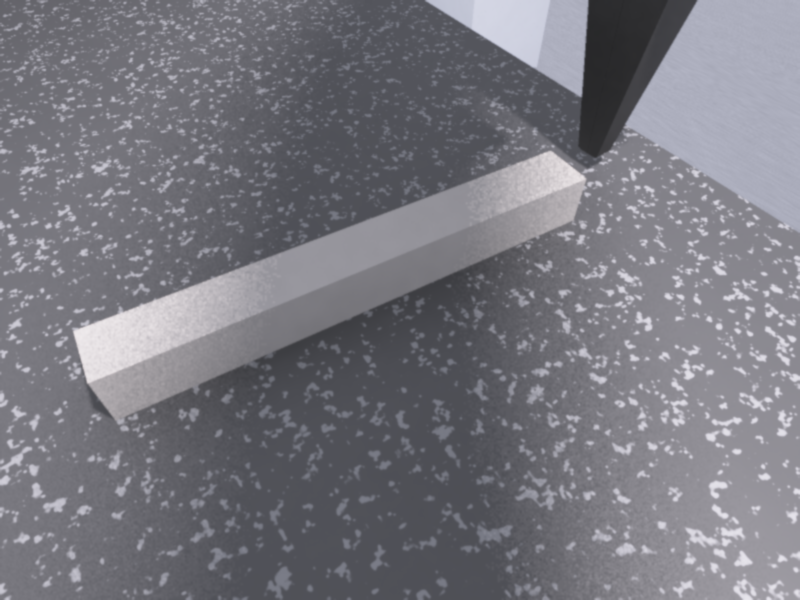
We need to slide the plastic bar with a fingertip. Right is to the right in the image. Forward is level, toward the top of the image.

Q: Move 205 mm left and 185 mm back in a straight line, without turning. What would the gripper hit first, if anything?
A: The plastic bar
